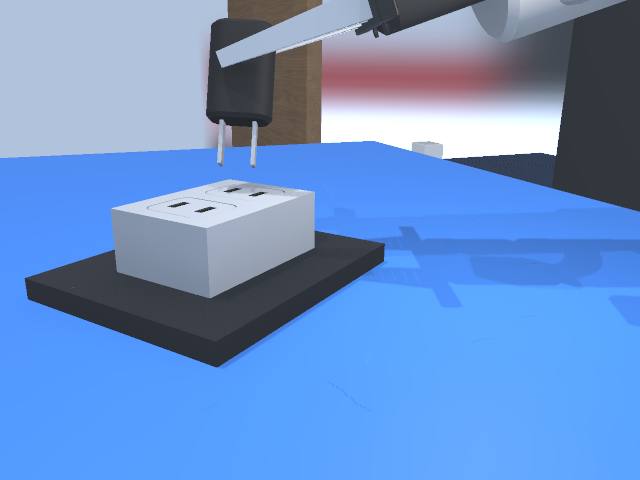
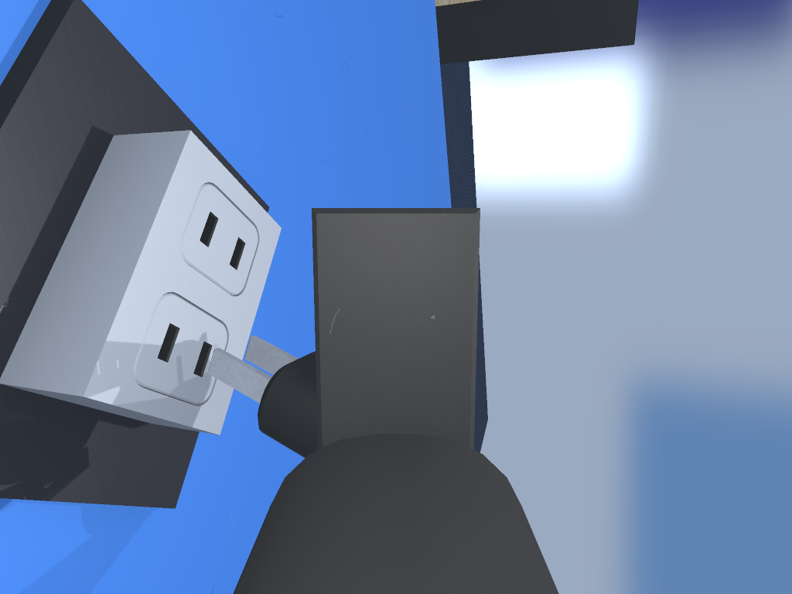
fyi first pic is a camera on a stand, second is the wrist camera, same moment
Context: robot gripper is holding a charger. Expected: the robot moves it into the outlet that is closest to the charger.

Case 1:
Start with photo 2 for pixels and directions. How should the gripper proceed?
Swing the charger's rear end 19.9° toward the top of the picture and 4.3° nearer to the camera, pivoting on its leading end. Turn it 32.7° clockwise, as seen from its rear end. Shift the charger 0.8 mm toward the bottom of the picture and 2.9 mm nearer to the camera. Then slide it straight in.
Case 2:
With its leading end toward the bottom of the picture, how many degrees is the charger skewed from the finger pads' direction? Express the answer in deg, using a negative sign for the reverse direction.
-19.9
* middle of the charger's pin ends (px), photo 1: [236, 165]
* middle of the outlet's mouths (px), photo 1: [245, 192]
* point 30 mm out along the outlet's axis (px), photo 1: [242, 114]
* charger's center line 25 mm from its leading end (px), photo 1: [240, 102]
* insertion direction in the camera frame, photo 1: [-0.01, 0.95, 0.30]
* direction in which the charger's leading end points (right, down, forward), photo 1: [-0.05, 1.00, -0.05]
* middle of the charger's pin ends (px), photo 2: [231, 352]
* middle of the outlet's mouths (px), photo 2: [186, 351]
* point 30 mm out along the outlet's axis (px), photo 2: [298, 363]
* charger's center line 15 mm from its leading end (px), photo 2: [282, 381]
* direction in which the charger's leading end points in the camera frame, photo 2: [-0.87, -0.40, 0.29]
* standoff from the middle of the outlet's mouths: 10.3 mm
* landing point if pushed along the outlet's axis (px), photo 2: [195, 349]
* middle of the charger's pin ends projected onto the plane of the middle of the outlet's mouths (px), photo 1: [237, 191]
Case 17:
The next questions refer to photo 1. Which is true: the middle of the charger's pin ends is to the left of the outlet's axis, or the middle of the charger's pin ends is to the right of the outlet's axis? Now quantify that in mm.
3.0 mm left
